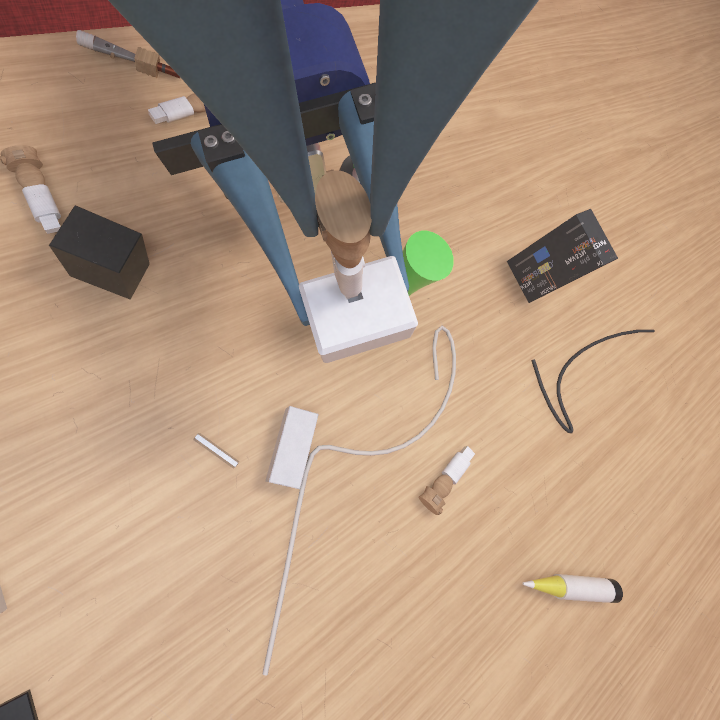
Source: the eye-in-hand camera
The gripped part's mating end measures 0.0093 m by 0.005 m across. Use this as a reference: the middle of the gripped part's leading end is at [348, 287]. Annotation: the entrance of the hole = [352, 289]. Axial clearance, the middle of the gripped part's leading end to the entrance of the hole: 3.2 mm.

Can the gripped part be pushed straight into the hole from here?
Not yet. Move the gripped part 1.5 mm to the right. Then guide it straight in.

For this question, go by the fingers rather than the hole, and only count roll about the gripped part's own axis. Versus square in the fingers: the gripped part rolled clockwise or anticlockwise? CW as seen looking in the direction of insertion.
Anticlockwise
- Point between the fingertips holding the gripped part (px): [344, 224]
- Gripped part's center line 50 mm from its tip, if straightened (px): [344, 226]
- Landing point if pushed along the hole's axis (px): [348, 290]
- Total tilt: 0°
